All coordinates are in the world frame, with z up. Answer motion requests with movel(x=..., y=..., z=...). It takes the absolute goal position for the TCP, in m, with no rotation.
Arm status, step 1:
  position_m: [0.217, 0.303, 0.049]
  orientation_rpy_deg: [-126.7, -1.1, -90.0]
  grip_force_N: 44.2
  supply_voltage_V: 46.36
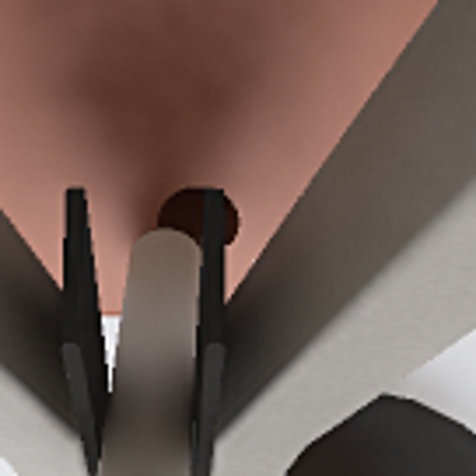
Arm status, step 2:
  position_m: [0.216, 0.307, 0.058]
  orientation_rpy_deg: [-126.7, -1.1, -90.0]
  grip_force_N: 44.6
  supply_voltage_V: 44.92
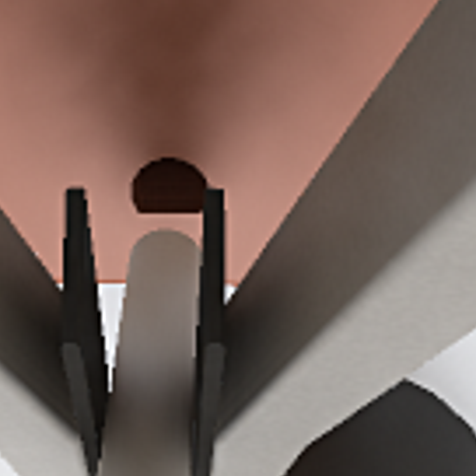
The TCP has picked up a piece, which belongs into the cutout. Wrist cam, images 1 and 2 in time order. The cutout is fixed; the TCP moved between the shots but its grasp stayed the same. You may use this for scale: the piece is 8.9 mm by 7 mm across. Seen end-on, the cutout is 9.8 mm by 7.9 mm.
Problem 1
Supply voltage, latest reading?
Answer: 44.92 V
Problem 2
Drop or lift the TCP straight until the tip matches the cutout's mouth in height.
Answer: movel(x=0.216, y=0.307, z=0.048)
